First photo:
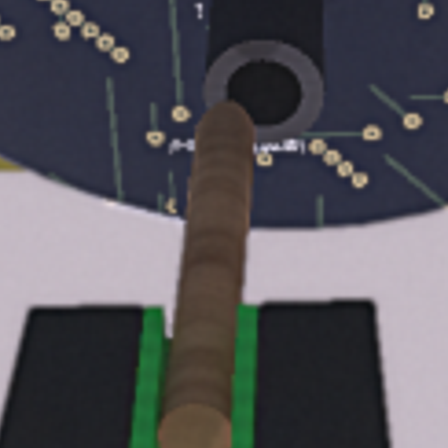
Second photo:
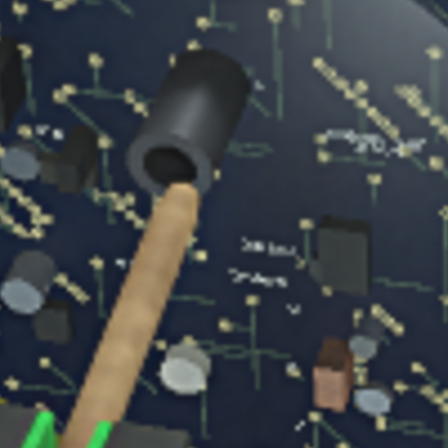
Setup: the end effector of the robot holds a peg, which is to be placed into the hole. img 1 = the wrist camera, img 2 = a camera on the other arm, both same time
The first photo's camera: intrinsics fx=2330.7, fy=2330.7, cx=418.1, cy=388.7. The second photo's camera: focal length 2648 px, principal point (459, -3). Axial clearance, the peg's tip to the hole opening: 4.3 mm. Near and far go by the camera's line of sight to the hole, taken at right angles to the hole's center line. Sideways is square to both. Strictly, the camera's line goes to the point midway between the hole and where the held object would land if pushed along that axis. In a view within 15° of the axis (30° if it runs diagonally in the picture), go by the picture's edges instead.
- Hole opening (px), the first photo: (263, 93)
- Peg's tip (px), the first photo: (227, 119)
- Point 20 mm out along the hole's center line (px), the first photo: (258, 221)
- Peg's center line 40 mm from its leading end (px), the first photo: (203, 360)
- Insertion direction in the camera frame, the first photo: [-0.03, -0.60, 0.80]
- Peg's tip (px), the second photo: (183, 194)
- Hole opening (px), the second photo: (169, 167)
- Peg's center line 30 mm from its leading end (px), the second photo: (104, 396)
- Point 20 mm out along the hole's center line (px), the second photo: (116, 281)
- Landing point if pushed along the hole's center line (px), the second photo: (194, 170)
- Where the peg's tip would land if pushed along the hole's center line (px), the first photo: (229, 94)

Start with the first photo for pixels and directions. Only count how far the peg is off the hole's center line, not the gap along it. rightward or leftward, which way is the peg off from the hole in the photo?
leftward

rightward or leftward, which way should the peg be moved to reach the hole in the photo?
rightward

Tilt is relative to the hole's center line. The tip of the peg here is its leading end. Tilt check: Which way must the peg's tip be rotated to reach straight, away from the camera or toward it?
The tip must be rotated 6.1° toward the camera.

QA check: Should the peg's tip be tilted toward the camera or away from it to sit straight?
The tip should be tilted 6.1° toward the camera.
